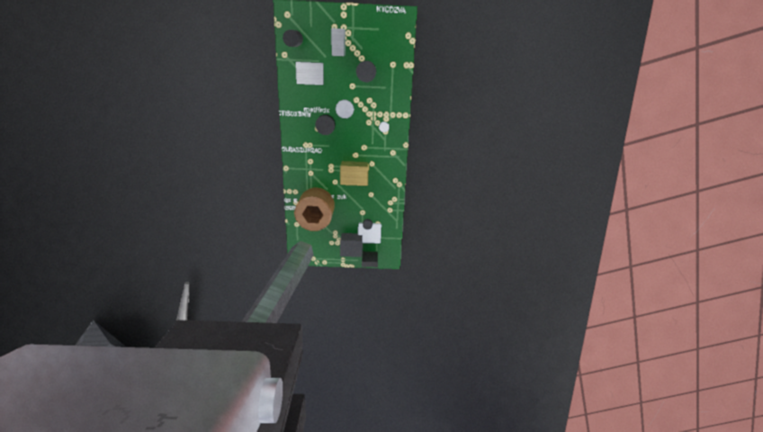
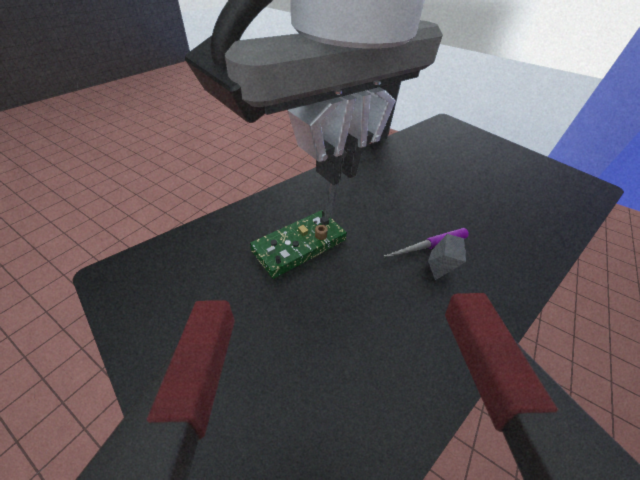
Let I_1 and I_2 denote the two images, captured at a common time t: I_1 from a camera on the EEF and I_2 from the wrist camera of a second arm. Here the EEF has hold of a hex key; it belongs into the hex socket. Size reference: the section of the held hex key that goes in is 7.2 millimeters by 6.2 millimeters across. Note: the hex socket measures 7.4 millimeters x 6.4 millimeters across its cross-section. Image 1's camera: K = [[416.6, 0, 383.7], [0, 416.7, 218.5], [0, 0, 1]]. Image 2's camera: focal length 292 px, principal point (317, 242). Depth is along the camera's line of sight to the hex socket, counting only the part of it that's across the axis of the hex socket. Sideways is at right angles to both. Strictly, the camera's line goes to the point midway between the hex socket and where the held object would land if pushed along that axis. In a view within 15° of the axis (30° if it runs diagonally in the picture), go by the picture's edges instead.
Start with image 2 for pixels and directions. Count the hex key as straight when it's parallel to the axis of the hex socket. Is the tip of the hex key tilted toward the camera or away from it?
away
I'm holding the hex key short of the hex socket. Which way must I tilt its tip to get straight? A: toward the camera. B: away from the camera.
A
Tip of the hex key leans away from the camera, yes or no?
Yes
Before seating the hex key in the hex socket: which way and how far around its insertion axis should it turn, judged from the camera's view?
counterclockwise 18.2°
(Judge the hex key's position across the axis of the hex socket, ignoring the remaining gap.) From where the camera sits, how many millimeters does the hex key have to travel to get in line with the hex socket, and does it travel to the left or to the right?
5.0 mm, to the left
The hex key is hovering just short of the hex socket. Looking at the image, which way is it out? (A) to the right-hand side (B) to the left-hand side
A
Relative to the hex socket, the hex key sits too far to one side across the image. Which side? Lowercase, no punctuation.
right
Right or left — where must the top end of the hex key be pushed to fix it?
It must be pushed to the left.
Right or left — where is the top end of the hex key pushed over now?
It is pushed over to the right.
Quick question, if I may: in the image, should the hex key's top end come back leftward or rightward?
It should come back 3.8° leftward.
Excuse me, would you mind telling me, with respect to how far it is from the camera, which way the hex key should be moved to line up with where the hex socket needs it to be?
Nearer the camera
